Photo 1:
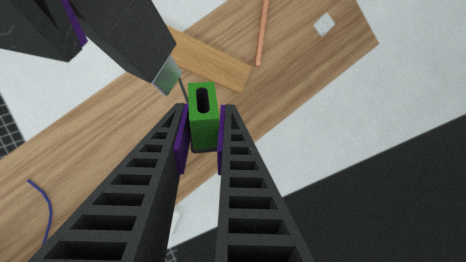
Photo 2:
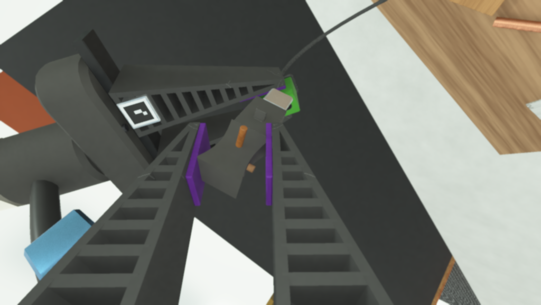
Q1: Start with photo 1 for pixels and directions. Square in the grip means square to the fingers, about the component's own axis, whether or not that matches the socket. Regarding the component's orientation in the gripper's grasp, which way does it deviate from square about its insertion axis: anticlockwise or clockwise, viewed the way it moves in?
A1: Clockwise

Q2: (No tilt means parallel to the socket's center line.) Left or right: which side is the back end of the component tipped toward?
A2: Left

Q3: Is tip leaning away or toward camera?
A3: away

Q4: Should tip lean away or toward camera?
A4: toward

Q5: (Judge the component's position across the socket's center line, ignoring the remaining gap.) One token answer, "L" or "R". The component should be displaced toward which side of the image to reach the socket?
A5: R

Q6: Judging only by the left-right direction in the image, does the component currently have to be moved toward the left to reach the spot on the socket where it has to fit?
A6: No

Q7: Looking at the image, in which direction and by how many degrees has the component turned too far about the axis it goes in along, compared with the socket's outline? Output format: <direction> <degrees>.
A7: clockwise 38

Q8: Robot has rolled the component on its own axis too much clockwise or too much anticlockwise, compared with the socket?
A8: clockwise

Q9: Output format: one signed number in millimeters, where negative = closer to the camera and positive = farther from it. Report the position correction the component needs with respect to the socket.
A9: -6.9

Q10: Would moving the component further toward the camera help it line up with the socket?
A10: Yes
